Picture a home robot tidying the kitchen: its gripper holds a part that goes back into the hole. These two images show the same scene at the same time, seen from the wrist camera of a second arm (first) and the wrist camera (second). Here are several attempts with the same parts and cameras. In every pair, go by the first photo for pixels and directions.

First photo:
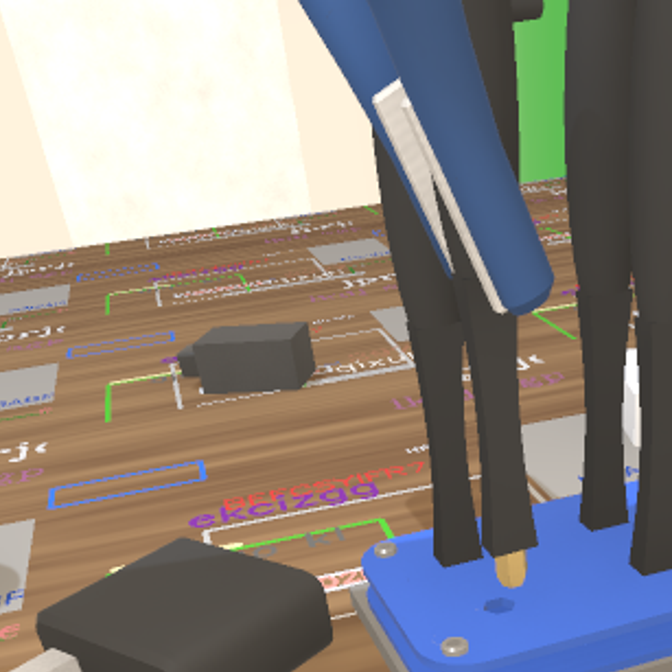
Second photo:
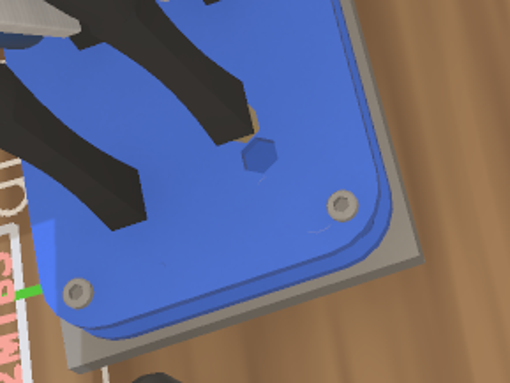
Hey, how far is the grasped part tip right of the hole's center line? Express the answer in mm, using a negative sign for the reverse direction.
+3

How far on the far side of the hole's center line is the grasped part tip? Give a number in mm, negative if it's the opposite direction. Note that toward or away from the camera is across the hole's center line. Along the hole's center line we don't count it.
+1

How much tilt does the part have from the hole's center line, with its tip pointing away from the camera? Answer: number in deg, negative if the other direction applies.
0

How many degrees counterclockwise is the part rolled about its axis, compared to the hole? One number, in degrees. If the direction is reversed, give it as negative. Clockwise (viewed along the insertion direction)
0
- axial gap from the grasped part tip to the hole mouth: 3 mm

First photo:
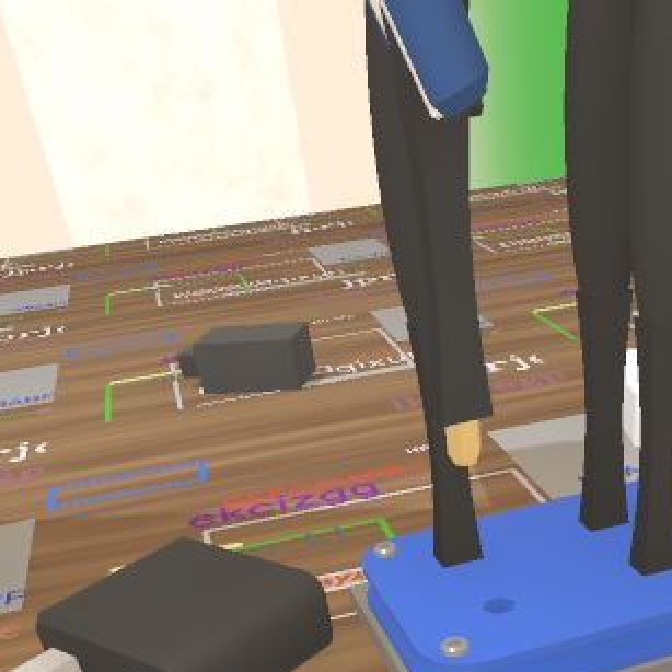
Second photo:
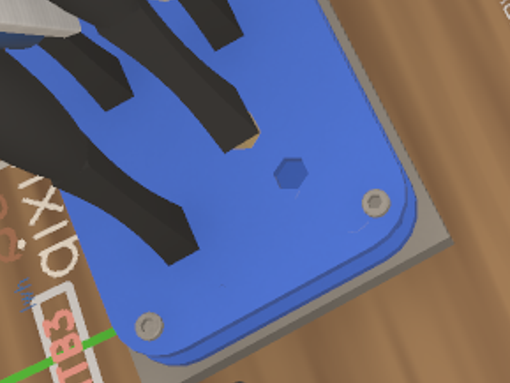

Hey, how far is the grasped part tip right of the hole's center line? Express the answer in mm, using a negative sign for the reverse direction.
-3

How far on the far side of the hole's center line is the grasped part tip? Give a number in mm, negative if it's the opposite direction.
-1

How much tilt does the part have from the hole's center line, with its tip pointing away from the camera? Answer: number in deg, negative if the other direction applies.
0

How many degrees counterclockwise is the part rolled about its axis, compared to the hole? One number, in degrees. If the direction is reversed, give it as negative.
+3
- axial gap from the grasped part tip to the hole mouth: 25 mm

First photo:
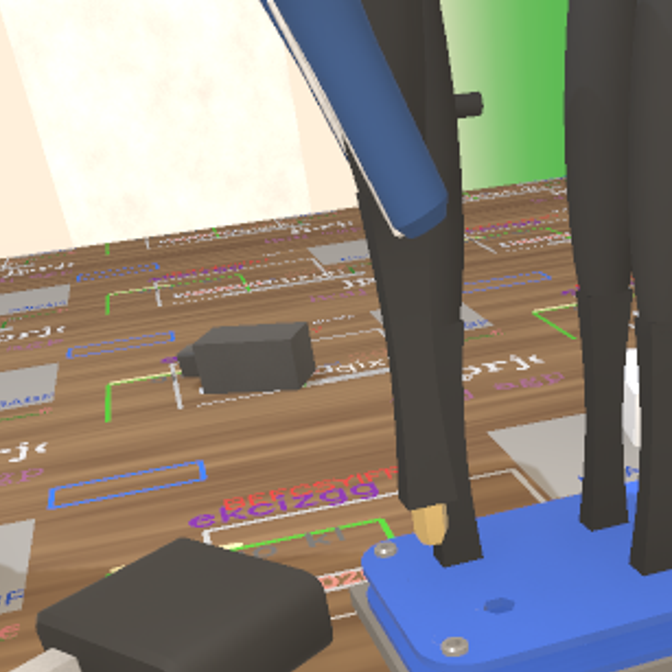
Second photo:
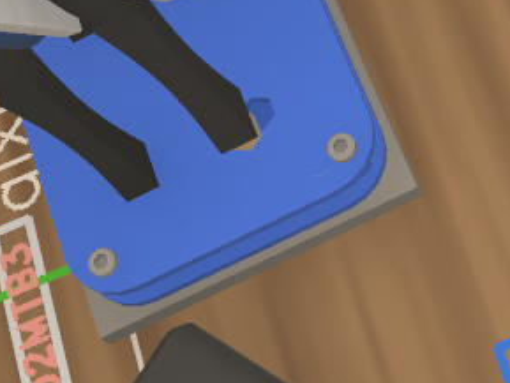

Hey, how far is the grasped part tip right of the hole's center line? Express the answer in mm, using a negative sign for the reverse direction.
-10

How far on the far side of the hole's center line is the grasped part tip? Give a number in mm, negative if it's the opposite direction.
-3

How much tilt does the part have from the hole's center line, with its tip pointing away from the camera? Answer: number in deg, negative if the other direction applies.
0

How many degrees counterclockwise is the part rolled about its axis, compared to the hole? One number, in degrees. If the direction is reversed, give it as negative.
0
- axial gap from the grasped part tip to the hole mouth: 14 mm

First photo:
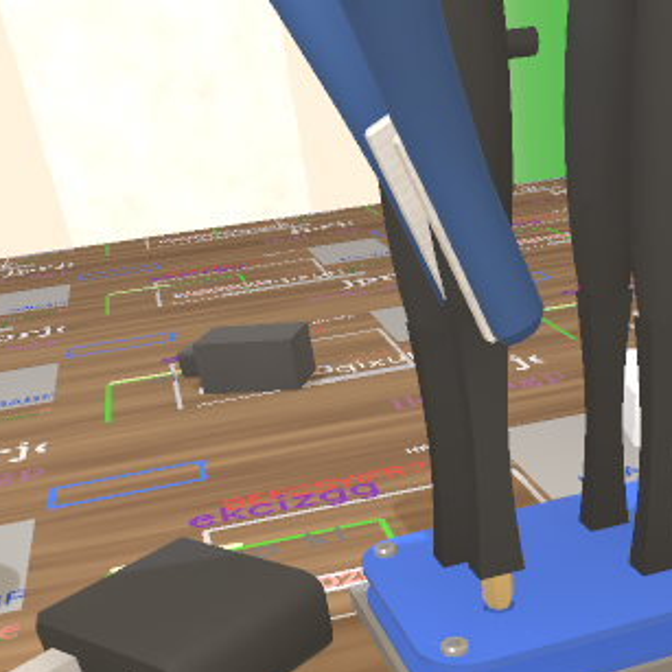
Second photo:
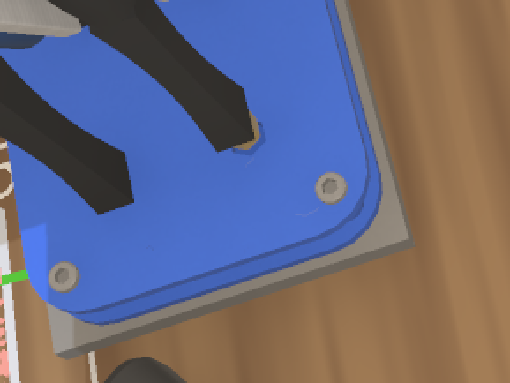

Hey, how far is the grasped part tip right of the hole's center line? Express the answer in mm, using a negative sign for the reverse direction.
0

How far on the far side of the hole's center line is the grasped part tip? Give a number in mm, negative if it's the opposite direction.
0

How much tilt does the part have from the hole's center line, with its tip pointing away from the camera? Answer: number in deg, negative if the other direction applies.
0

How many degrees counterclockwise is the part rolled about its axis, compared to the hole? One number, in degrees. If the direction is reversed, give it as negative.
0
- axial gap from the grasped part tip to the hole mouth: 0 mm

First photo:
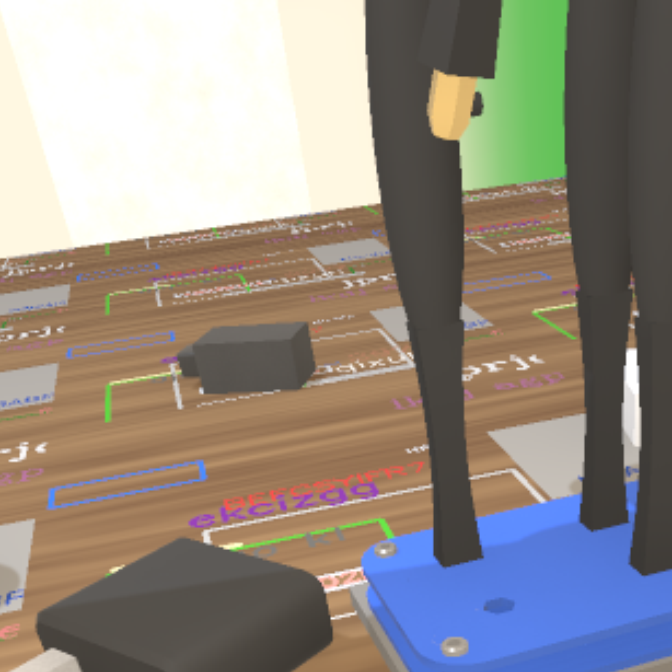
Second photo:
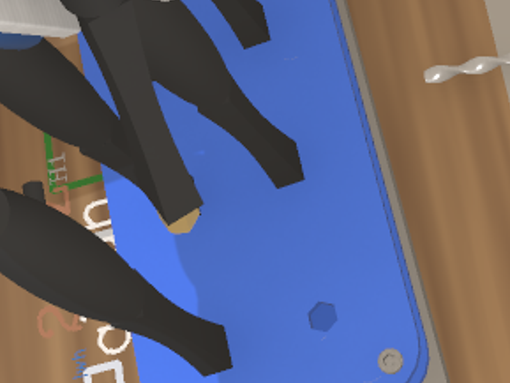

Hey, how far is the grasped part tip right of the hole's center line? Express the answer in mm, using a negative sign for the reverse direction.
-2

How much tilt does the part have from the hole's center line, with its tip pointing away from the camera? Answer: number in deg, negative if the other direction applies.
+7

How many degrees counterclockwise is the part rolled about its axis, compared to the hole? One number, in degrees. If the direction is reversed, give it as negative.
+23
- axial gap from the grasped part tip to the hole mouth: 65 mm

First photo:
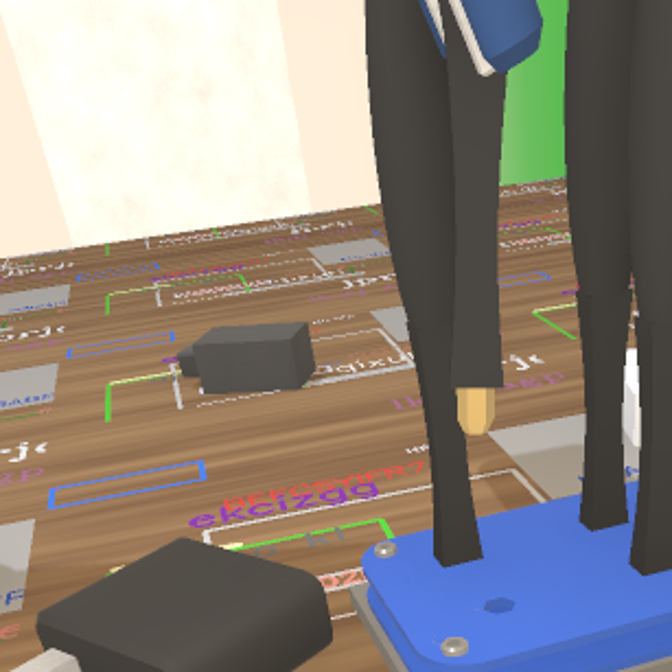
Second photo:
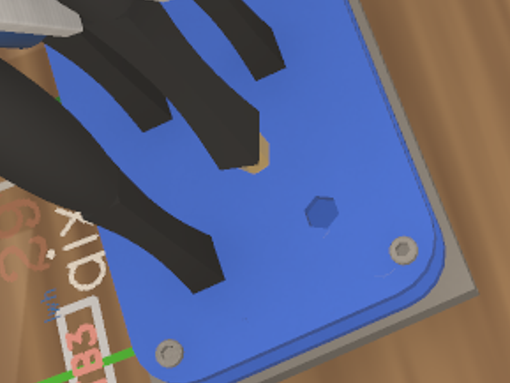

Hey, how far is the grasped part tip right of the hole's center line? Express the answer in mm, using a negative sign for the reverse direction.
-2

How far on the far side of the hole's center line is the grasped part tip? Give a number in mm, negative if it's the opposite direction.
0

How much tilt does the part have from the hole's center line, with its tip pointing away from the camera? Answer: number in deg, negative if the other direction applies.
-2

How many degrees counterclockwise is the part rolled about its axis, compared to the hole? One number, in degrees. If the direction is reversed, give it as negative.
-17
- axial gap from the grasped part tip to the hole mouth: 29 mm
